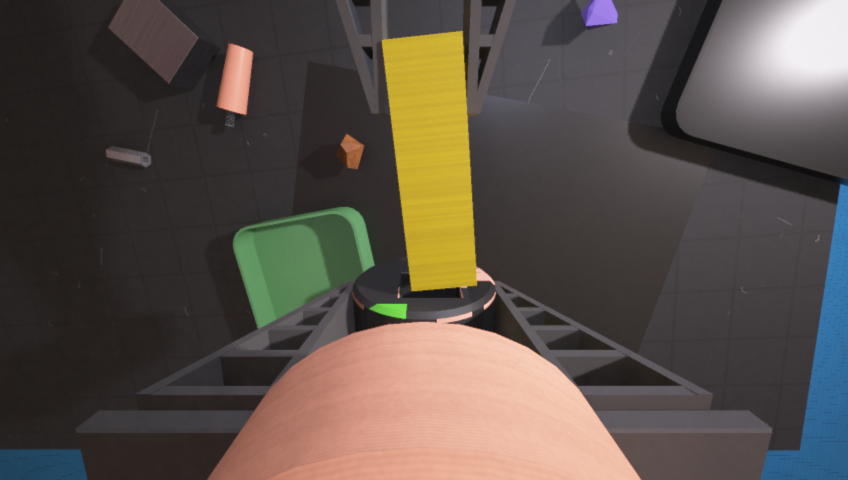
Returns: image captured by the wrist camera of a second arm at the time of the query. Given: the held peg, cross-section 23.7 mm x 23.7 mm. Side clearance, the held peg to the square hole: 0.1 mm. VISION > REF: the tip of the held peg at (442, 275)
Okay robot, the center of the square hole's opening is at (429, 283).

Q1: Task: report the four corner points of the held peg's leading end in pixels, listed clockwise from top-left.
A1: (413, 266), (468, 261), (477, 285), (411, 291)
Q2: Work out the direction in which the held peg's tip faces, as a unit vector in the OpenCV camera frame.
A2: [0.10, 0.95, 0.30]
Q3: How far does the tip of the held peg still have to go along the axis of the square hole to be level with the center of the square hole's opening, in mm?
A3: 4.6 mm
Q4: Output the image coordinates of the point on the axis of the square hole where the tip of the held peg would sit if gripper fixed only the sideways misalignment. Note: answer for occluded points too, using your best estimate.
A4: (429, 273)
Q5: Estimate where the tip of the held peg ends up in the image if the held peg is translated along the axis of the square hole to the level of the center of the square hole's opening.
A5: (442, 286)
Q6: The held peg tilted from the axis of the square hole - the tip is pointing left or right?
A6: Right
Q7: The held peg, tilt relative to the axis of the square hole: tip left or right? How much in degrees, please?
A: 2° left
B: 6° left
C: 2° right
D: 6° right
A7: D
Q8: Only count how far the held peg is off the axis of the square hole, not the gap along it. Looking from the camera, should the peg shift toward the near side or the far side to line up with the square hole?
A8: Far side
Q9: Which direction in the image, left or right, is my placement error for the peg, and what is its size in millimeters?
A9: Right, 5.2 mm
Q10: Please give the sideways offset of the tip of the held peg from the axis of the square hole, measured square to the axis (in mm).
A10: 5.6 mm
